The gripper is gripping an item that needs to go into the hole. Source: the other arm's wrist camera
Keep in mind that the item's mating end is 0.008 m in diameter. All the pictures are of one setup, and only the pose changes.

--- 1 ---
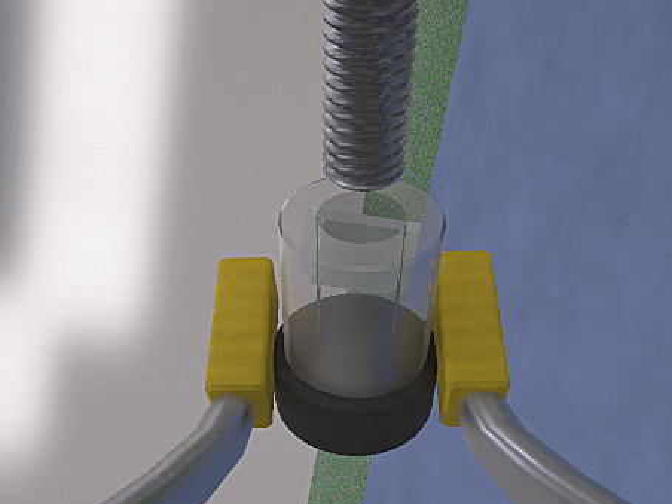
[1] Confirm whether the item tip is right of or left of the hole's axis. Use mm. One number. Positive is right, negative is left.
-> 0.0
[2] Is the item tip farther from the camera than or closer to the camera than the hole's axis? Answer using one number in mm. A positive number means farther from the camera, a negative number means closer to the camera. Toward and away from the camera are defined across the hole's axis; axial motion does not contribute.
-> 0.0
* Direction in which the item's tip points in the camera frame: [0.04, 0.70, 0.71]

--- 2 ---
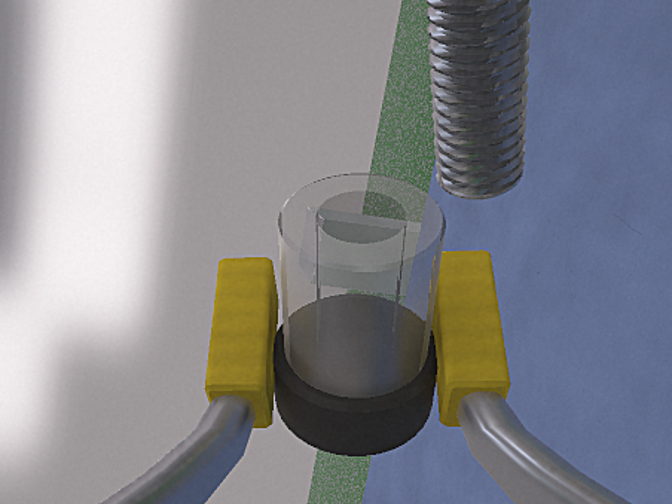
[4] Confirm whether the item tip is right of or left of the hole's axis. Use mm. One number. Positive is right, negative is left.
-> +10.8
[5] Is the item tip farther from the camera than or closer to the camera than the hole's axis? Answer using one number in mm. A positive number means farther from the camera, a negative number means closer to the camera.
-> -0.2
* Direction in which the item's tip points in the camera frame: [0.20, 0.65, 0.73]

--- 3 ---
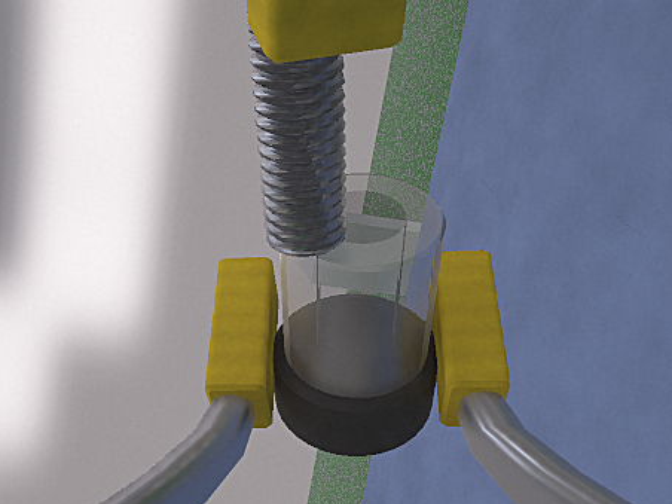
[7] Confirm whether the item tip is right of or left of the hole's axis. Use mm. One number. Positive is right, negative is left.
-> -5.5
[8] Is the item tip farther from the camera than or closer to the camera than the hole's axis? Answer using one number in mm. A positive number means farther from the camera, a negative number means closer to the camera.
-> -4.3
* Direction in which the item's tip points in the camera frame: [0.06, 0.77, 0.64]
